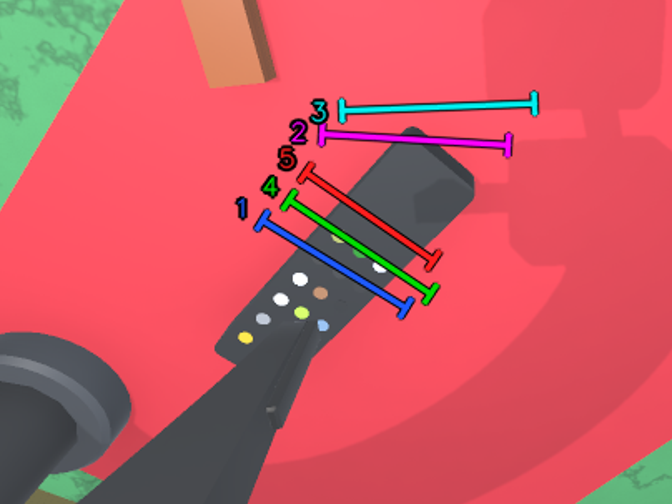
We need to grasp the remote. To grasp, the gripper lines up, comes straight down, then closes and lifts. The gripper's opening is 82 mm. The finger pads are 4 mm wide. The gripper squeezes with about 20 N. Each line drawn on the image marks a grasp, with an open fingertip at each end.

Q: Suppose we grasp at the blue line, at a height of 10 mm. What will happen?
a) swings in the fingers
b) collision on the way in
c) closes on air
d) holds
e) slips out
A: d
